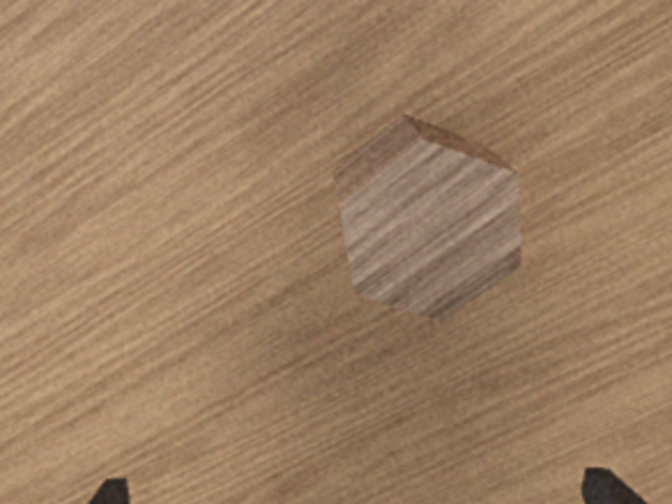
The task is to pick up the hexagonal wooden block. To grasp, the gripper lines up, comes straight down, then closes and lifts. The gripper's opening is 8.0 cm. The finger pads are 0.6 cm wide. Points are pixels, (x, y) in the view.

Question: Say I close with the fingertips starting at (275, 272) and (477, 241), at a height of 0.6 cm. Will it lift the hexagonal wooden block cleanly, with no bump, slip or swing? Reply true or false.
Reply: false
